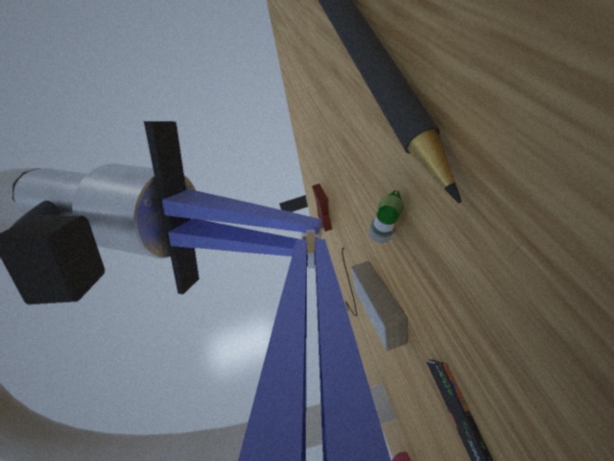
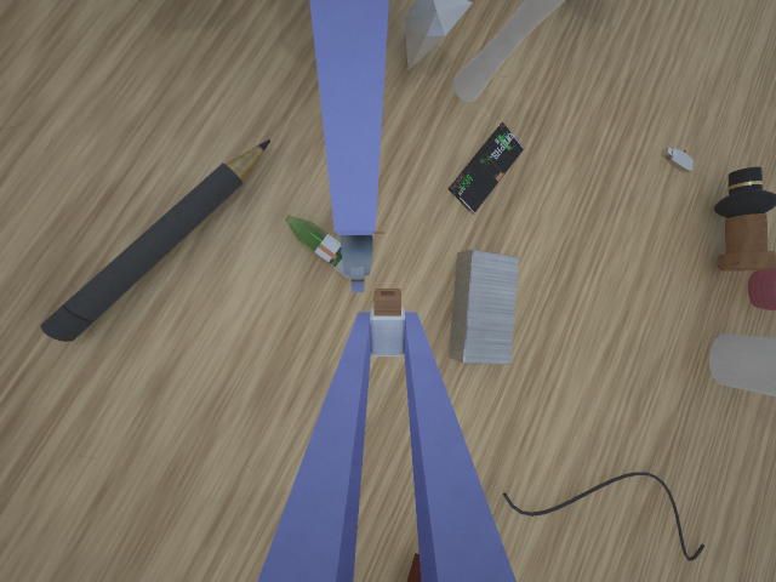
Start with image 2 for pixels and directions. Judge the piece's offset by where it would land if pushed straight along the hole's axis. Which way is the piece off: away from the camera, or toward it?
away
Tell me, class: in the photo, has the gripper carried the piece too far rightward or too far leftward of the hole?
It has carried it too far leftward.
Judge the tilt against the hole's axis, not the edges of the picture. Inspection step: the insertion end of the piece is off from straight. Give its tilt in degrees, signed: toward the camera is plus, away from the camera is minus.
8°
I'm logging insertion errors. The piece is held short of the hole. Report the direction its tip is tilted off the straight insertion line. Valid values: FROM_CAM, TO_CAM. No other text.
TO_CAM
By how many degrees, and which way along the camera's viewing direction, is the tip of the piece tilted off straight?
8° toward the camera
